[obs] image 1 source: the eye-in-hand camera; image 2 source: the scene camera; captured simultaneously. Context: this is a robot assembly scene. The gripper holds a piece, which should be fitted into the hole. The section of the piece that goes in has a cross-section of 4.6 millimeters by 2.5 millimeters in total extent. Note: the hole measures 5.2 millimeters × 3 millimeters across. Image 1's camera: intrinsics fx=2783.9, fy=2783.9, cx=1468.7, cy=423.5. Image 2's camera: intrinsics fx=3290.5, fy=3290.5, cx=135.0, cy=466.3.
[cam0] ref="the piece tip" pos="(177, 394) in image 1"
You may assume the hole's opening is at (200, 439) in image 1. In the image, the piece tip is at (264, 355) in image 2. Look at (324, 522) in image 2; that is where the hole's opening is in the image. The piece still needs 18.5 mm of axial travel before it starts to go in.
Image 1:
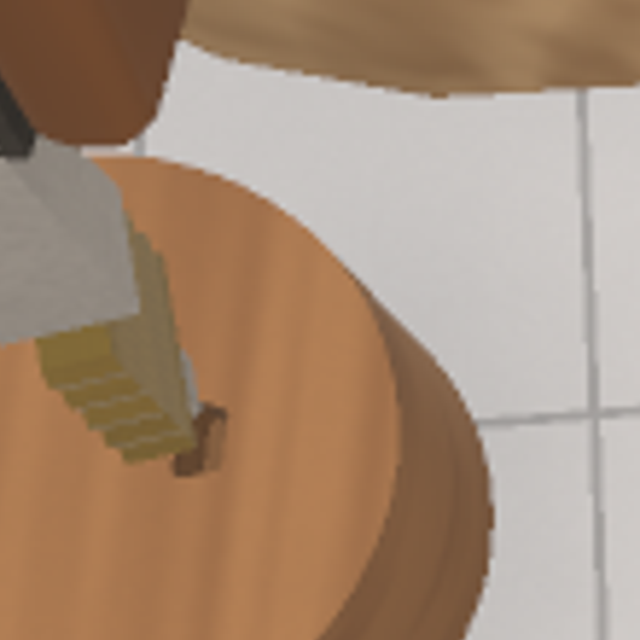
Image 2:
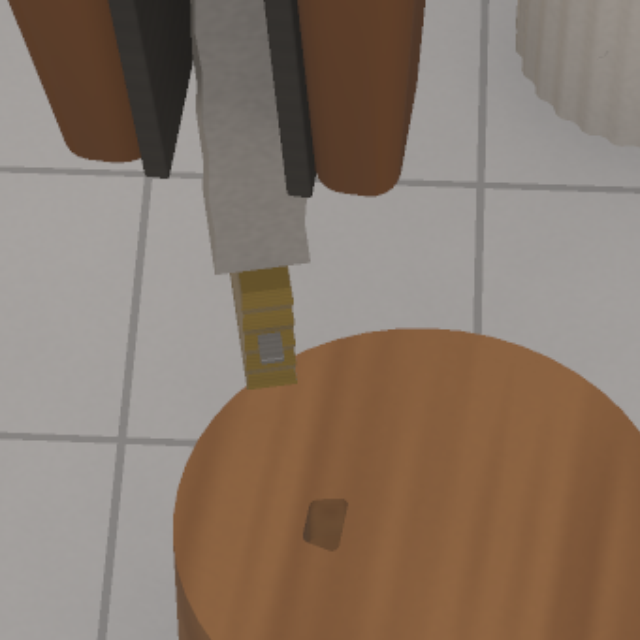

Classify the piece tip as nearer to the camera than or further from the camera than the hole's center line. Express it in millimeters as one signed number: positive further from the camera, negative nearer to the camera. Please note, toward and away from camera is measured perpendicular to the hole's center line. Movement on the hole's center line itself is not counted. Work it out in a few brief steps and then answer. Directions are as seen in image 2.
Image 2: leading end at (264, 355), hole at (324, 522)
Image 1: leading end at (177, 394), hole at (200, 439)
Let g be the gap along the axis, d the offset away from image 2's camera, and s the offset to the right in image 2
s ≈ -4.7 mm
In image 2 it looks 12.7 mm out along the axis: 0.57 g + 0.82 d + 0.01 s = 12.7
In image 1 it looks 2.5 mm out along the axis: 0.4 g - 0.63 d + 0.67 s = 2.5
Solving: g = 18.4 mm, d = 2.7 mm
Final answer: +2.7
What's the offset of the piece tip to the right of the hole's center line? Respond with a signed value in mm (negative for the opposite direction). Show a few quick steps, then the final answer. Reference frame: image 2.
Leading end at (264, 355), hole at (324, 522)
Gap along the axis ≈ 18.5 mm
Pushed straight in, it lands at (266, 495)
Its miss has a component of 58.3 px to the left
Scale that way ≈ 12.47 px/mm
Offset = 58.3 / 12.47 = 4.7 mm
Final answer: -4.7
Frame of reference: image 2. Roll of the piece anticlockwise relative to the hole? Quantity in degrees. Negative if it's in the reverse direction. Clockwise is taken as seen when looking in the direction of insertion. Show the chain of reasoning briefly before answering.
Across its leading end, its midline runs from (250, 357) to (278, 353)
Matched to the hole, that would run from (250, 353) to (277, 357)
So it's rolled about 18° anticlockwise
Final answer: +18
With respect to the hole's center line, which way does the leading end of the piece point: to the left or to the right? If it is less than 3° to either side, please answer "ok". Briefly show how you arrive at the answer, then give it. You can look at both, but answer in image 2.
Leading end at (264, 355)
30 mm back along its center line: (250, 127)
If it were straight, that would be at (260, 87)
The difference has a component of 9.8 px to the left
At about 14.64 px/mm, that's 9.8 / 14.64 = 0.7 mm
Its tail end leans asin(0.7 / 30) = 1° that way, so its leading end points to the right
Final answer: ok
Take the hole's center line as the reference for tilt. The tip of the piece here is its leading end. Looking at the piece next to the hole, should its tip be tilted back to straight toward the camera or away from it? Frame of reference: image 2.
Its tip should be tilted back toward the camera.
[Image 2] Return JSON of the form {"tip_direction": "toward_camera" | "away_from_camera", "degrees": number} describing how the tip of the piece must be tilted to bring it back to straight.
{"tip_direction": "toward_camera", "degrees": 7}
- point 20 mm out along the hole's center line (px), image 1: (78, 353)
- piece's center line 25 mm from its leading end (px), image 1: (6, 205)
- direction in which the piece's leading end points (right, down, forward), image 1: [-0.10, 0.36, 0.93]
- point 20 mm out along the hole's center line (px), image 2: (326, 370)
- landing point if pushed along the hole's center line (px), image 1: (279, 469)
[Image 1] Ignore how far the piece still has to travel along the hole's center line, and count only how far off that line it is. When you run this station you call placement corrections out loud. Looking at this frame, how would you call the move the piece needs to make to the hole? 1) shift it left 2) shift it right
1
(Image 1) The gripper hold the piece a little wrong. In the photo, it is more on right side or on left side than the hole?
Right side
